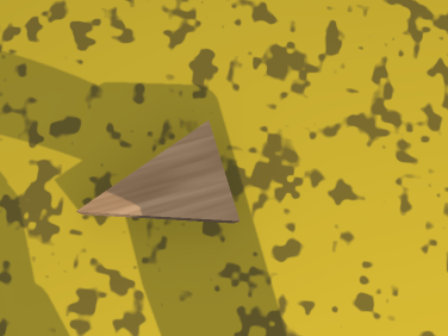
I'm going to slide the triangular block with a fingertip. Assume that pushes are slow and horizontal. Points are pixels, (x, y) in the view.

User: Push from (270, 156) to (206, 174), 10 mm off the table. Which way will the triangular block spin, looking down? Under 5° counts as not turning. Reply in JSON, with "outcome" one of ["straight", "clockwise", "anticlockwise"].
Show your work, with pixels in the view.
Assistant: In the view, it goes mostly left.
The center of mass is at (174, 186).
The push's line passes through the center of mass.
Pushing left, through the center of mass, slides it with almost no turn.
Answer: {"outcome": "straight"}
